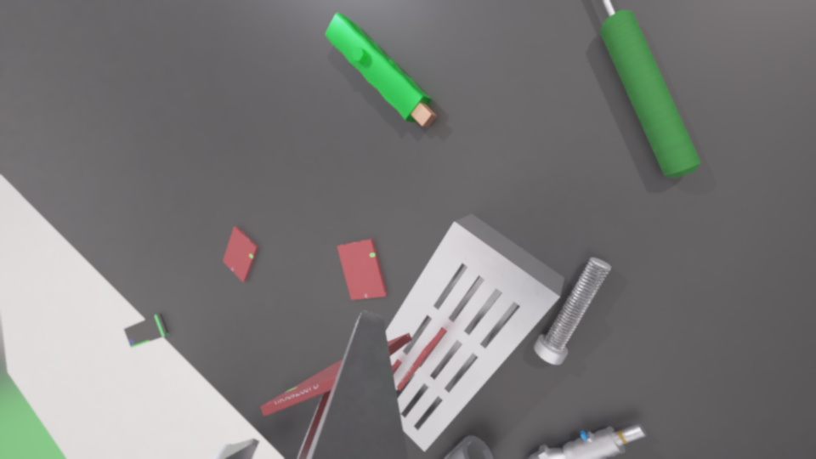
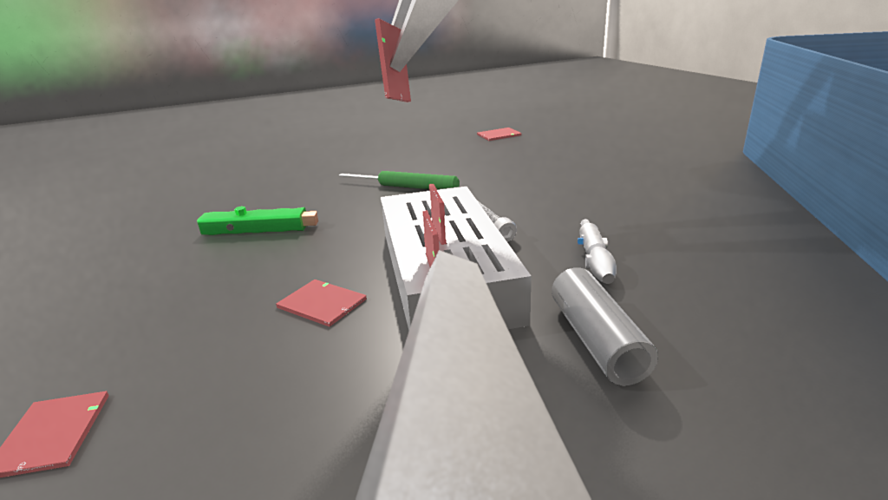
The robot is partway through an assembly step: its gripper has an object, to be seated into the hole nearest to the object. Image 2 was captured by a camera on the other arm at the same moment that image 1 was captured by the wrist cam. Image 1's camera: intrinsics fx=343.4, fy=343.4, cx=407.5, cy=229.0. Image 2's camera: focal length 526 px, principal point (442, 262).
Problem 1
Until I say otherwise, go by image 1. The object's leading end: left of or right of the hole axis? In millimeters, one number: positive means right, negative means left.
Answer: -1.8
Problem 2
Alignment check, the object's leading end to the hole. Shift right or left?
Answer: right
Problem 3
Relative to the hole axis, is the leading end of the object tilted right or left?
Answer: left
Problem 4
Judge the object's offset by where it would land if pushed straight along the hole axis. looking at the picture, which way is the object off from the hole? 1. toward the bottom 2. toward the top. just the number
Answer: 1
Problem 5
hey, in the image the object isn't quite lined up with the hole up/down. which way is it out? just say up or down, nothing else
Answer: down
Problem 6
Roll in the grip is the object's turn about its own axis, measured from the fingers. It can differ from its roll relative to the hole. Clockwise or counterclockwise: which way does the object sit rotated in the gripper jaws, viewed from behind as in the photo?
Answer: Clockwise
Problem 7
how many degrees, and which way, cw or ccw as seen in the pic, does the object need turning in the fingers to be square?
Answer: 28.7° ccw
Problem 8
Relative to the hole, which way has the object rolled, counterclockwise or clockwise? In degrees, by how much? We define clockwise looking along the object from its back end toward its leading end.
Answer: clockwise, 28.8°
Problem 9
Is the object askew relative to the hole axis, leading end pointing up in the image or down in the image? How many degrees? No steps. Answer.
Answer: down, 15.4°
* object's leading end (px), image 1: (374, 350)
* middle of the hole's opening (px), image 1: (449, 287)
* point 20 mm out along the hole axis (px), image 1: (430, 304)
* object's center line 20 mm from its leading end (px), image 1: (339, 373)
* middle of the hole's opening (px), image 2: (411, 211)
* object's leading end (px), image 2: (398, 100)
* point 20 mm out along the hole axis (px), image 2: (407, 172)
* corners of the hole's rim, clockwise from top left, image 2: (405, 202), (410, 201), (418, 220), (412, 220)
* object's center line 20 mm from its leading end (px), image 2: (392, 53)
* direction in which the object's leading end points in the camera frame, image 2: [0.12, 0.98, 0.18]
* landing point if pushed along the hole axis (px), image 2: (409, 212)
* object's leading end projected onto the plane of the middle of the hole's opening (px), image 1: (445, 288)
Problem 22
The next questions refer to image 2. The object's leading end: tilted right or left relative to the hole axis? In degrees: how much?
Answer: right, 2.0°
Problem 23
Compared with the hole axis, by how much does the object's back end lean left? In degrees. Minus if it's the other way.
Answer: 2.0
